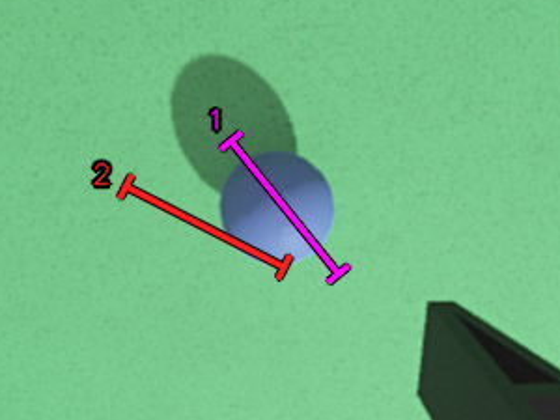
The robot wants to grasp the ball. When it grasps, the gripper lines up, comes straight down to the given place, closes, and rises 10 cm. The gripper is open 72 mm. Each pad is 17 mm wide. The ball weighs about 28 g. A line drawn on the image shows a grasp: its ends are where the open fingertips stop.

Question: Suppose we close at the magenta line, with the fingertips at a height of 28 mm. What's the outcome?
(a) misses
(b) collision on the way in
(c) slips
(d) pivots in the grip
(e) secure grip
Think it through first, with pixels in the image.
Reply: Open fingertips: (231, 141) and (338, 273)
Way in: clear.
The fingers overlap it by 17 mm from their tips.
Width at the pads: 42 mm
Once gripped, the pads press on it about 10° from head-on.
Weight: about 28 g
Center of mass: (276, 207), 3 mm horizontally from the middle of where it's gripped
The pads can hold that.
Answer: e
